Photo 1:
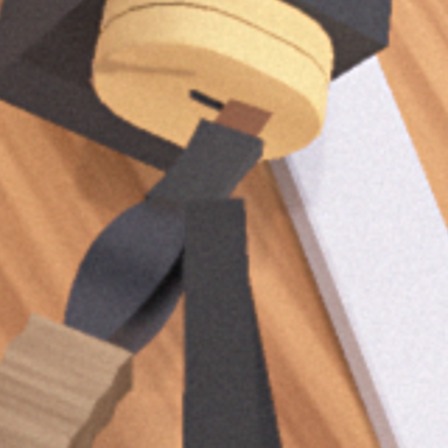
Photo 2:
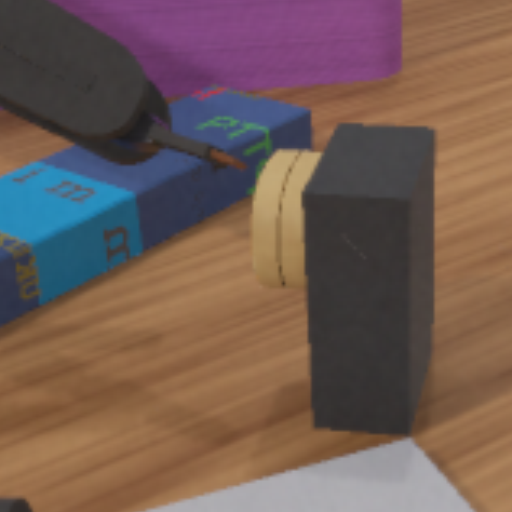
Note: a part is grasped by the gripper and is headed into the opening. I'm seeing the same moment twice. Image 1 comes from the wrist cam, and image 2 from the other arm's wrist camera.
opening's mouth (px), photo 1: [210, 102]
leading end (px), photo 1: [251, 108]
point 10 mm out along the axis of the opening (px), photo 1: [196, 187]
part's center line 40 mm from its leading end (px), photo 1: [48, 399]
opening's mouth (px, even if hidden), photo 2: [270, 214]
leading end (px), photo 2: [240, 164]
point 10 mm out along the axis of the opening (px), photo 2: [210, 210]
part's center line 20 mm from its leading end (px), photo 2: [145, 131]
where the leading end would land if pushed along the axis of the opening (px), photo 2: [266, 166]
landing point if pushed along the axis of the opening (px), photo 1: [256, 71]

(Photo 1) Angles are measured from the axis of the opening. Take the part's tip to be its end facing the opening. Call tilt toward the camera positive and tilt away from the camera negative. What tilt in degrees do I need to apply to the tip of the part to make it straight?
+16°

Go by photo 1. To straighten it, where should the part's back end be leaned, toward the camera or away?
It should be leaned away from the camera.

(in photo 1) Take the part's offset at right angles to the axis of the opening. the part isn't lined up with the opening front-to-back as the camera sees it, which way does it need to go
back, away from the camera

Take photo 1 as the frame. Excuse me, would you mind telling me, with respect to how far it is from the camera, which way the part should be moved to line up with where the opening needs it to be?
Farther from the camera

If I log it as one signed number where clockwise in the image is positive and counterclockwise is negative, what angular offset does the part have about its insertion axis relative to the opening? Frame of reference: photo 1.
-36°

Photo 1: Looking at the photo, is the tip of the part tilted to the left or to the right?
To the right.

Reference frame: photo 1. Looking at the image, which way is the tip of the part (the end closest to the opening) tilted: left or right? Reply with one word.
right

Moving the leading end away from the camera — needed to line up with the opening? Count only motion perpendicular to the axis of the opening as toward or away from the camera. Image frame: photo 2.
yes

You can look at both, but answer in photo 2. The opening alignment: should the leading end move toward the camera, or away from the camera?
away
